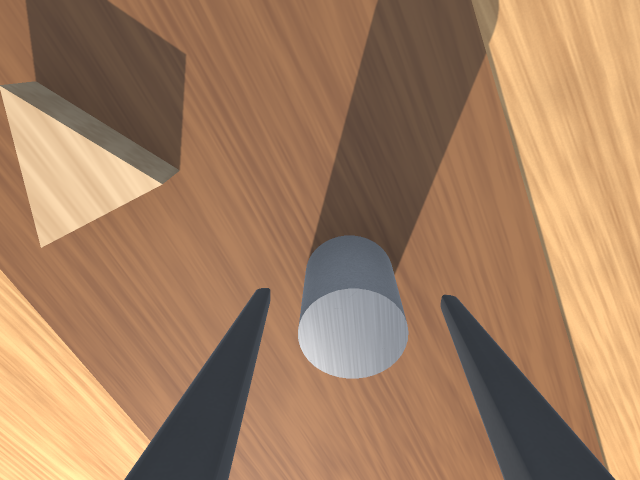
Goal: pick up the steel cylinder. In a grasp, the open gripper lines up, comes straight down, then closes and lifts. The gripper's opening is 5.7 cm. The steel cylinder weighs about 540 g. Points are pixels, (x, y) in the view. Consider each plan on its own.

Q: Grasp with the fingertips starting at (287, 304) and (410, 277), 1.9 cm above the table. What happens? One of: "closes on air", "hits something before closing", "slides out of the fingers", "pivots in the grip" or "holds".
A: holds

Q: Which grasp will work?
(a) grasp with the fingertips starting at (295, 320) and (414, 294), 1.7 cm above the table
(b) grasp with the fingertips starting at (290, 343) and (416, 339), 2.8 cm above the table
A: (a)

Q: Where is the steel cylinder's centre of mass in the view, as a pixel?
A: (350, 301)
